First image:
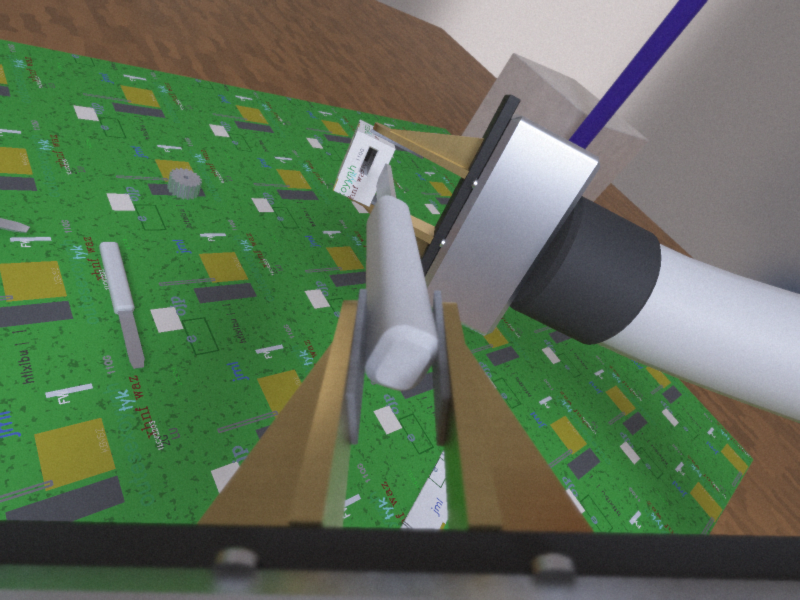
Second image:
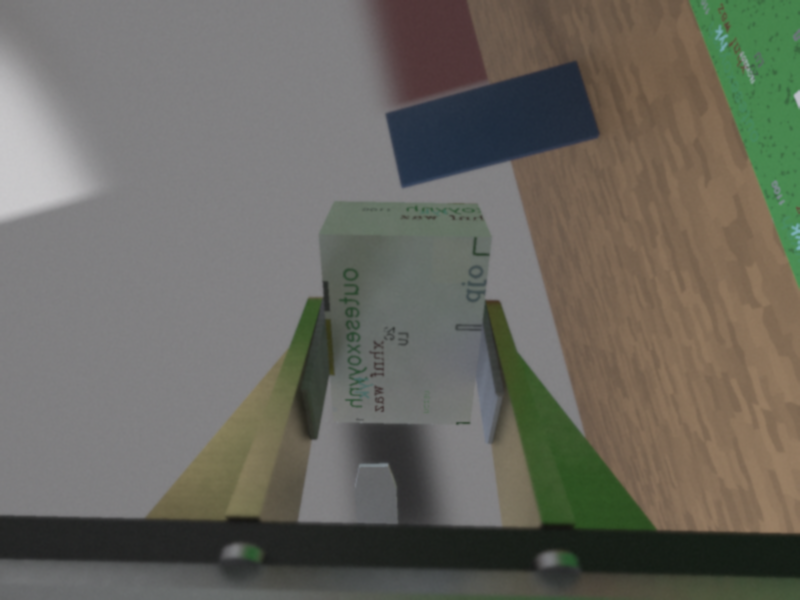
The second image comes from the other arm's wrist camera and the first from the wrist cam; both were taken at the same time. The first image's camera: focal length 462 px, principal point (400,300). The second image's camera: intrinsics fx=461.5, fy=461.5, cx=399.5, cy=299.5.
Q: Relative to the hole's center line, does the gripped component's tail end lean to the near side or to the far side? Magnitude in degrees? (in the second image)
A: near side, 2 degrees
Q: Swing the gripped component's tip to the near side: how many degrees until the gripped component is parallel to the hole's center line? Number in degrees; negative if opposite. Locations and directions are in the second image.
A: 2
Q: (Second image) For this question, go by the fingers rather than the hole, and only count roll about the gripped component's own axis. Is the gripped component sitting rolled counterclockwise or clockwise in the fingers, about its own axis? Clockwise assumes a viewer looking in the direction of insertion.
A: clockwise
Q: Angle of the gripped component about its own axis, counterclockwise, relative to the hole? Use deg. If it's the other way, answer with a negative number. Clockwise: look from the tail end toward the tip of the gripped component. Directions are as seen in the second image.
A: -1
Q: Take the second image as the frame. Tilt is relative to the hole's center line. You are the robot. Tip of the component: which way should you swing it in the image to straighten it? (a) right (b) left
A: a
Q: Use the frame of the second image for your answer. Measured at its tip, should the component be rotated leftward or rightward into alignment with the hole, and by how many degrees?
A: Rightward, 2°
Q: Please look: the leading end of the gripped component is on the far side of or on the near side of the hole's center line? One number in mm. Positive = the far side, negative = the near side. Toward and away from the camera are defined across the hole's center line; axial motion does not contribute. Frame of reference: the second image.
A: -6.3
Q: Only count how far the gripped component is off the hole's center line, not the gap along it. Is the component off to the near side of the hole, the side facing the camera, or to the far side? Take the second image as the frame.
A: near
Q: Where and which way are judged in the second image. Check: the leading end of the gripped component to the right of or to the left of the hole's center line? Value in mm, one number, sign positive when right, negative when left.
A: -2.6
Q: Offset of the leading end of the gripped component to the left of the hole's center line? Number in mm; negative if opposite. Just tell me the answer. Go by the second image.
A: 2.6
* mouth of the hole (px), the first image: (368,161)
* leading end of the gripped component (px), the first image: (382,170)
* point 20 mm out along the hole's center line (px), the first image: (367,170)
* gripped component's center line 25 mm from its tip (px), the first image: (384,187)
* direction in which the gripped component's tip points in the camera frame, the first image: [-0.06, -0.50, 0.86]
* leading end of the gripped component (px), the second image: (373,465)
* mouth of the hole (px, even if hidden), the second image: (383,395)
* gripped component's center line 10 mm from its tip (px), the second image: (375,493)
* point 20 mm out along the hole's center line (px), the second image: (383,454)
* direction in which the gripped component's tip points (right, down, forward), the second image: [-0.03, -0.89, -0.46]
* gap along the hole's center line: 16.7 mm
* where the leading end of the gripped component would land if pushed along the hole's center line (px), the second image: (372,414)
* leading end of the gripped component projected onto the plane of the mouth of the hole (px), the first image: (382,163)
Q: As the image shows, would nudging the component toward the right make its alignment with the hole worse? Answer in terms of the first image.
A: Yes
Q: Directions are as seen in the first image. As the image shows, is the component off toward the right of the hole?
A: Yes
